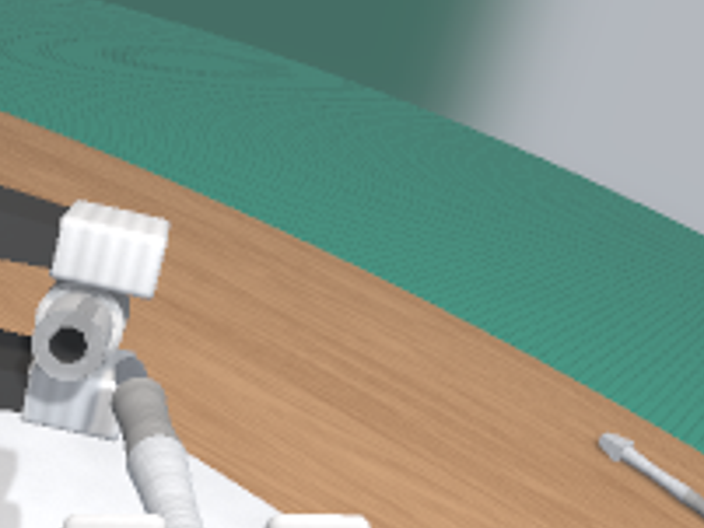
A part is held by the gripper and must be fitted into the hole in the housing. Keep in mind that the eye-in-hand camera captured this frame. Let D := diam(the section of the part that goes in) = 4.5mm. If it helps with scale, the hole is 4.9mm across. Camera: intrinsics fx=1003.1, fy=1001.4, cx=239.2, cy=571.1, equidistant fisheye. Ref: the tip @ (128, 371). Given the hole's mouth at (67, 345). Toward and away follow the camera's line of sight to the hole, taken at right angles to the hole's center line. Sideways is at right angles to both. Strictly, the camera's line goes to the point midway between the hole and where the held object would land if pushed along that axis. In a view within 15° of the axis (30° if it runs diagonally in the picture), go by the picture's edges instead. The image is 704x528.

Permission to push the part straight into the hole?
Not yet. Tilt the part's tail end 14 deg left and 2 deg toward the camera, pivoting on its tip. Move the part 9.2 mm left. Then push it straight in.
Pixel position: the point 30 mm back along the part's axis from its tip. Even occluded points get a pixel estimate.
(162, 480)
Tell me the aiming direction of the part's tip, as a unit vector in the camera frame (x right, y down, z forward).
[-0.22, -0.58, 0.79]
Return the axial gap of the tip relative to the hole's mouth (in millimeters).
1.5 mm
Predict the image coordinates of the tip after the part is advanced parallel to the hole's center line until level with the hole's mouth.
(129, 367)
